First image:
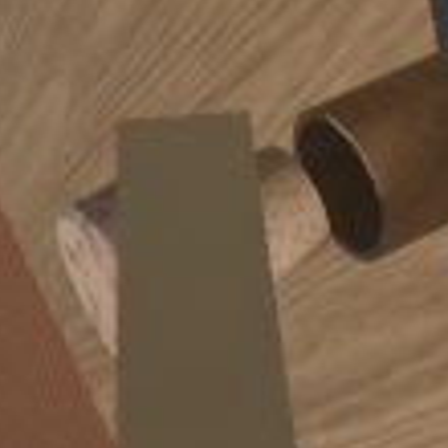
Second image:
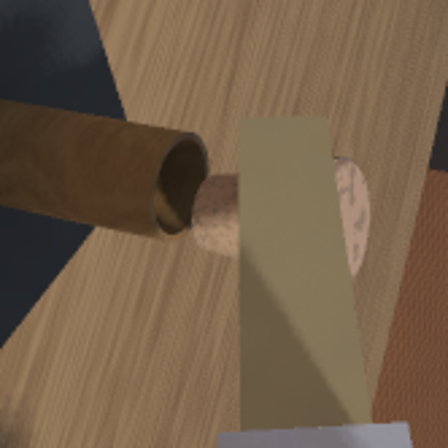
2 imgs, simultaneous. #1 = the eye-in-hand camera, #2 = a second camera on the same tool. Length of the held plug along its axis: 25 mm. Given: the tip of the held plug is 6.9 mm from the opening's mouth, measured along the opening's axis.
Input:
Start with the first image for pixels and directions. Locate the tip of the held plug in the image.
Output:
(296, 196)
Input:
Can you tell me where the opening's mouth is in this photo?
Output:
(338, 185)
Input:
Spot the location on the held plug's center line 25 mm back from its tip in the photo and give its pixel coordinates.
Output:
(105, 302)
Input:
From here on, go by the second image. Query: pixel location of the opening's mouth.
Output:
(181, 186)
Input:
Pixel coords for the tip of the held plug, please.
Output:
(212, 212)
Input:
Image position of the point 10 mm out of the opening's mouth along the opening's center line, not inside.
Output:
(231, 196)
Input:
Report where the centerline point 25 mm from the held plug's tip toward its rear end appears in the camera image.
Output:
(344, 225)
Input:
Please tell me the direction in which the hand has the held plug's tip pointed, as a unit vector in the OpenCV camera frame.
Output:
[-0.92, -0.03, 0.40]
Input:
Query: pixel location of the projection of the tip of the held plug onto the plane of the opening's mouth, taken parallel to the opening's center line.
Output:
(177, 205)
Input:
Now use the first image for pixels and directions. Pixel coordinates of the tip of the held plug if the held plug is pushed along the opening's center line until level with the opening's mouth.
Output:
(346, 173)
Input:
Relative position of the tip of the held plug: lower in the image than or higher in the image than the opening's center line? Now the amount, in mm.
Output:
higher, 1.0 mm
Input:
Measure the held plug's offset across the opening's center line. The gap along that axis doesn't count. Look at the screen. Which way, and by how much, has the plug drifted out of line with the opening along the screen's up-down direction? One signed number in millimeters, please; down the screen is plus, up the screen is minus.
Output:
-1.0 mm
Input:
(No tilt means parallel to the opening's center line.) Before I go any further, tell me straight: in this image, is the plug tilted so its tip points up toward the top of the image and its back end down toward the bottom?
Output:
Yes
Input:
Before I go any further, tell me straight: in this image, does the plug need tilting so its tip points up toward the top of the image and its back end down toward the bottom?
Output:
No
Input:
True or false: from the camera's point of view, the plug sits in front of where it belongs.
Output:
True
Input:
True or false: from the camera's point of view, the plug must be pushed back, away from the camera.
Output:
True
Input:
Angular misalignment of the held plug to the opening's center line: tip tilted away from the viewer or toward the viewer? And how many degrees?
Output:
toward, 4°
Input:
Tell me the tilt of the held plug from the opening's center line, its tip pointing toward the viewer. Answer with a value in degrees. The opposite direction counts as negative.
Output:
4
